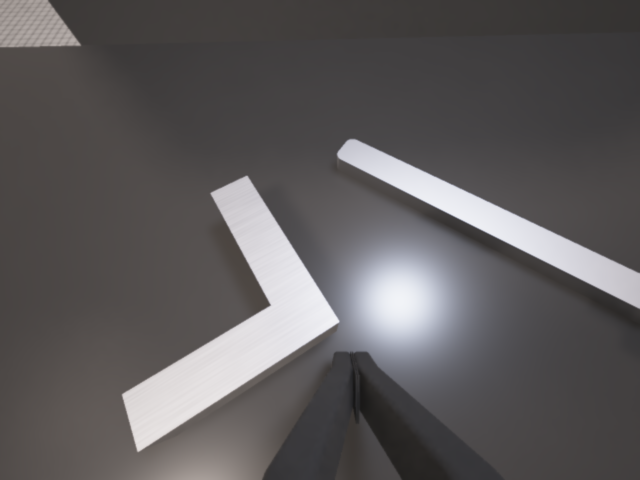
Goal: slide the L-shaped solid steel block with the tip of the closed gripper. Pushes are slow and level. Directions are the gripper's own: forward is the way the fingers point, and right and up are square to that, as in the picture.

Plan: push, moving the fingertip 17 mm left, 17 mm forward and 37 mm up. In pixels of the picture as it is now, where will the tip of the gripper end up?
(319, 295)

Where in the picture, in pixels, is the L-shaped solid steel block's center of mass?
(254, 303)

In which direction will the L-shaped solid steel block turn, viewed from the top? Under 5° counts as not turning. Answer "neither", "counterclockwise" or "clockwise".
counterclockwise

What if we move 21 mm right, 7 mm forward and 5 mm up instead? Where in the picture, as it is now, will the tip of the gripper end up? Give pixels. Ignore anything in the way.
(388, 356)

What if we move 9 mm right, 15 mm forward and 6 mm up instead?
(364, 349)
